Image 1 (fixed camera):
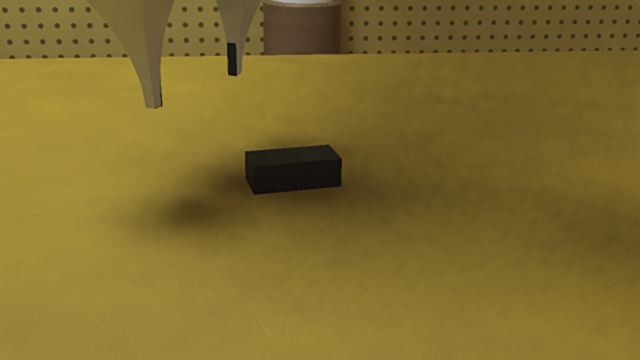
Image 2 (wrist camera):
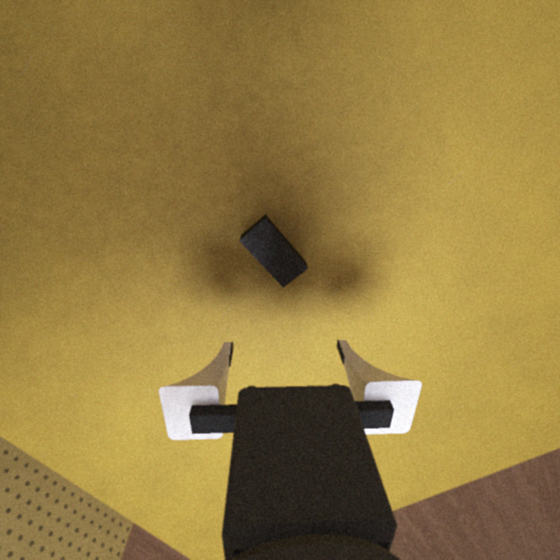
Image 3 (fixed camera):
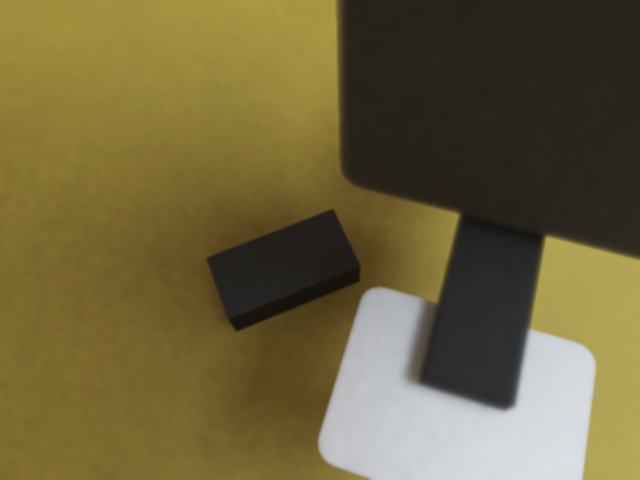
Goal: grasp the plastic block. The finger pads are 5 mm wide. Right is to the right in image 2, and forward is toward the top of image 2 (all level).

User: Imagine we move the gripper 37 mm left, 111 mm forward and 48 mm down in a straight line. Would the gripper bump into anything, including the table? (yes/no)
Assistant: yes
